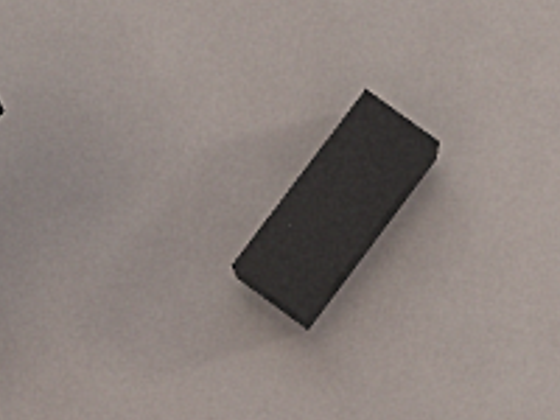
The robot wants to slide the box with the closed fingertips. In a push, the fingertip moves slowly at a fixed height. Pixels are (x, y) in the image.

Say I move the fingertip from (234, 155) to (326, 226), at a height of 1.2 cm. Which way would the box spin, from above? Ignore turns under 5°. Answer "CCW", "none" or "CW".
CCW
